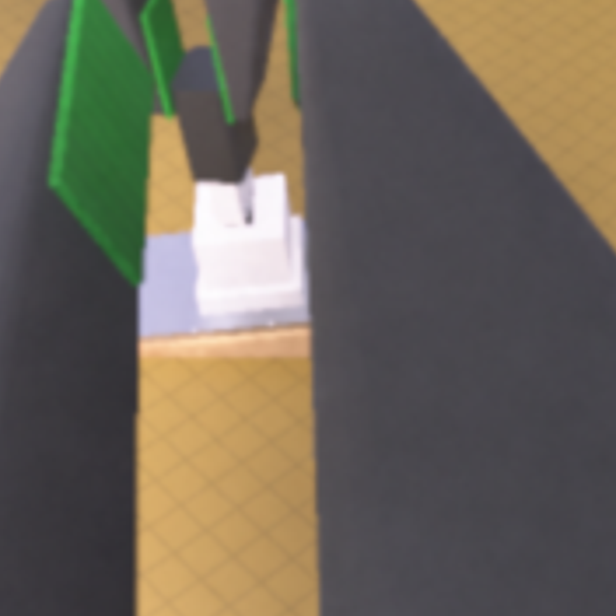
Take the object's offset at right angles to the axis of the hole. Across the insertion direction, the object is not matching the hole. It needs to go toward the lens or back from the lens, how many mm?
Back from the lens, 4.0 mm.

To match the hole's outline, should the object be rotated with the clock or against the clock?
against

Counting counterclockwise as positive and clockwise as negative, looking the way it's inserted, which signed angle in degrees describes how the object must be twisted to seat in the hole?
14°
